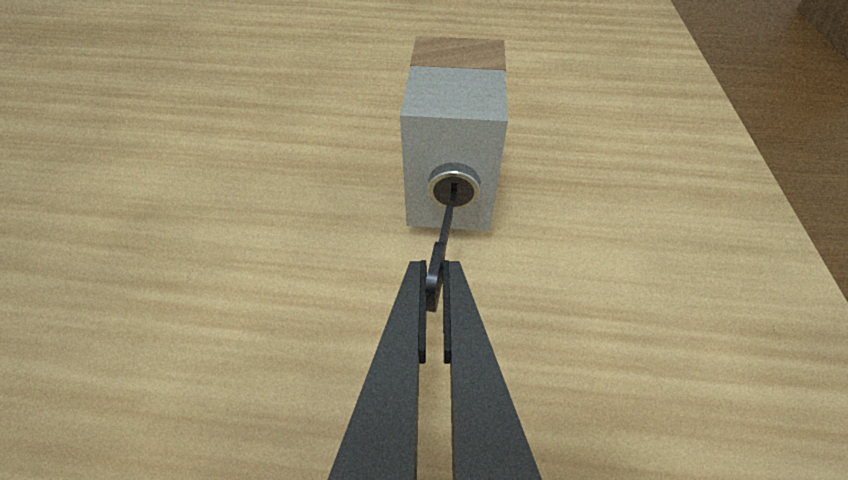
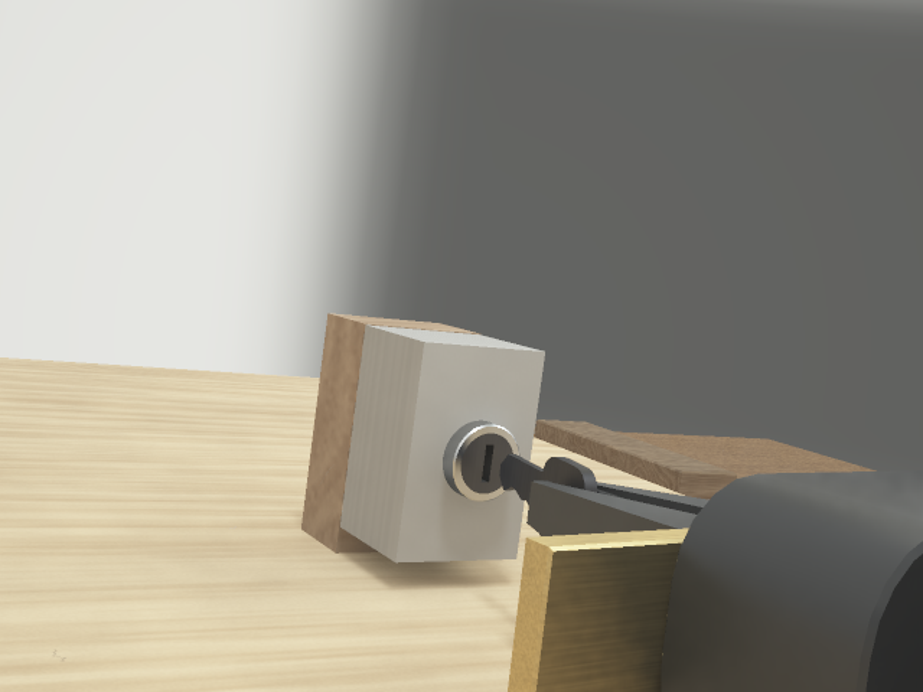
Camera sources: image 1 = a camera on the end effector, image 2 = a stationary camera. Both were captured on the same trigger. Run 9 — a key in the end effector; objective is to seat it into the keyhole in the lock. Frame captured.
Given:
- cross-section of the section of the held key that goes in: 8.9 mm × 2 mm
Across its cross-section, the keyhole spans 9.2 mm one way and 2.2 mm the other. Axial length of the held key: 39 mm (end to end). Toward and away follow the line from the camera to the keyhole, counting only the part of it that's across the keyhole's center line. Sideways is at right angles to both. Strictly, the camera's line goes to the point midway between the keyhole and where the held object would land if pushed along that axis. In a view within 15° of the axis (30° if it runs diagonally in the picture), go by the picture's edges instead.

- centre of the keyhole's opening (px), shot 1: [453, 192]
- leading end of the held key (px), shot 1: [450, 207]
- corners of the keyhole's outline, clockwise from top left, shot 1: [451, 182], [457, 182], [456, 201], [450, 201]
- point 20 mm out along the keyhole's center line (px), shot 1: [450, 233]
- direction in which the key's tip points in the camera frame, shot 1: [0.18, -0.77, 0.61]
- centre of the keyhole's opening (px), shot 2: [487, 463]
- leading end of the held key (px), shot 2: [503, 469]
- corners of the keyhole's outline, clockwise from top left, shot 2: [486, 444], [494, 444], [488, 482], [481, 482]
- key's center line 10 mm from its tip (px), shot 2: [523, 480]
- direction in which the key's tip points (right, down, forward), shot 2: [-0.41, -0.15, 0.90]
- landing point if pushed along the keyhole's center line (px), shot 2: [485, 461]
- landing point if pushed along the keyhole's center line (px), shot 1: [451, 191]
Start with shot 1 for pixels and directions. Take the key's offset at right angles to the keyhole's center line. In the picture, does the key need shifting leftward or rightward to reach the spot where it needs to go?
It needs shifting rightward.
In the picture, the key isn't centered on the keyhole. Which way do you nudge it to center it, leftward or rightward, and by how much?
Rightward, 1 mm
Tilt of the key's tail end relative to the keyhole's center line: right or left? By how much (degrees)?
left, 6 deg
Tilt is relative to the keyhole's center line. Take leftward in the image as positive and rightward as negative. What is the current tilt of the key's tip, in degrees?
-6°
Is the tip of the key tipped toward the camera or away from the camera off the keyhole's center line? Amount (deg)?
toward, 1 deg
